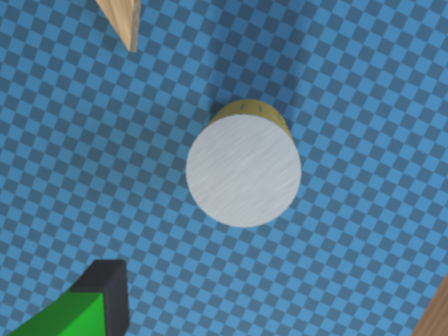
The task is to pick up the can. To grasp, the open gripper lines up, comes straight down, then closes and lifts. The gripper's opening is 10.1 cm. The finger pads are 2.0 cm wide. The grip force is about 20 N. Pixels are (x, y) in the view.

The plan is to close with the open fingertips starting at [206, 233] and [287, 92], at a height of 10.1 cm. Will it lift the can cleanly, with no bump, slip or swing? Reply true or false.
true
